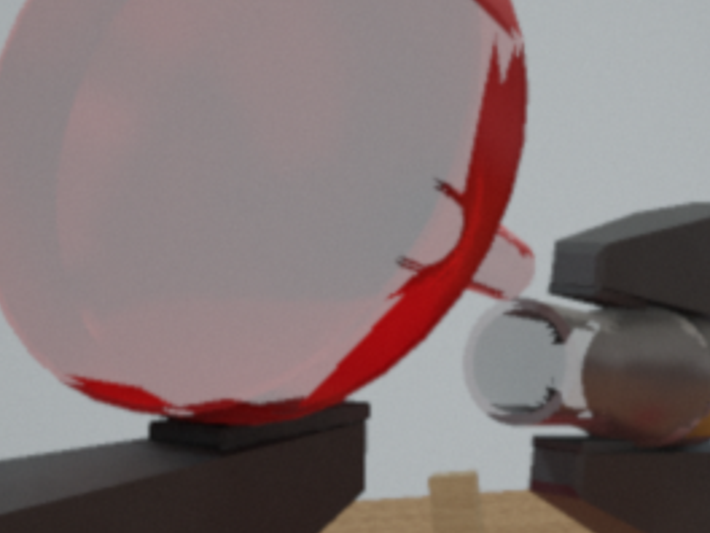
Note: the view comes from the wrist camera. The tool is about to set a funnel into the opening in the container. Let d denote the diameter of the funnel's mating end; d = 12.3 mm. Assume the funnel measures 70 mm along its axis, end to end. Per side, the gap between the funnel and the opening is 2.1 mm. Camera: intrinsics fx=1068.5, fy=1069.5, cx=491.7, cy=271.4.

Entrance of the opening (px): (518, 361)
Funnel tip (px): (505, 268)
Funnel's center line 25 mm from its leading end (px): (427, 226)
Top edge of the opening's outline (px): (528, 309)
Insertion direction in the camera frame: [0.48, 0.13, 0.87]
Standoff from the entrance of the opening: 9.4 mm
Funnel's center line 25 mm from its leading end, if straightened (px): (414, 243)
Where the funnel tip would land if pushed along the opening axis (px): (533, 276)
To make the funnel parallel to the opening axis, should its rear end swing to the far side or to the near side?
Far side
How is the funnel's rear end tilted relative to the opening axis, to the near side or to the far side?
Near side
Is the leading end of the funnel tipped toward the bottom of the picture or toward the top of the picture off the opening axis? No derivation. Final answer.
Down
